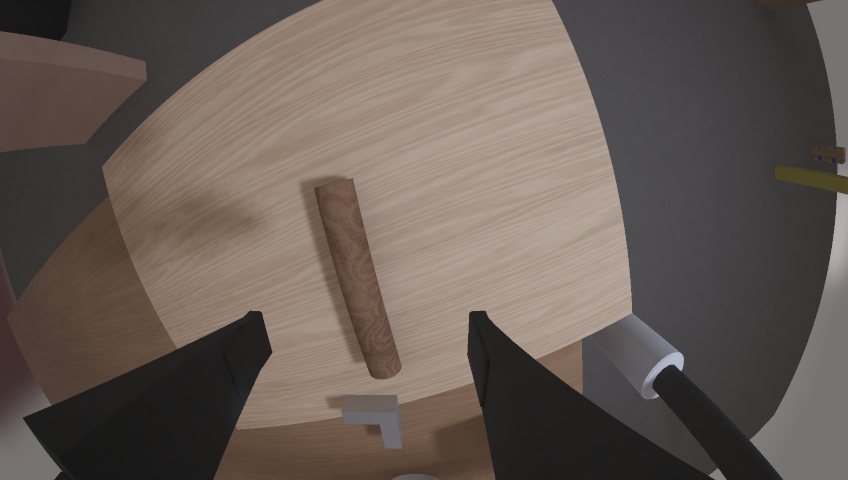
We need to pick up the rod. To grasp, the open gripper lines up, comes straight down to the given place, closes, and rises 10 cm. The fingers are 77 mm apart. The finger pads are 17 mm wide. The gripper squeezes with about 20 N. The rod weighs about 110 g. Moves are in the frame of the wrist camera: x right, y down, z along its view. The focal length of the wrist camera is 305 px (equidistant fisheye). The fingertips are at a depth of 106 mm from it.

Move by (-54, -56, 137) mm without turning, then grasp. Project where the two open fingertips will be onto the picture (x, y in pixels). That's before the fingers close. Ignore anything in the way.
(288, 216) and (376, 212)

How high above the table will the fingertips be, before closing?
35 mm

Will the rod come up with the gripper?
No
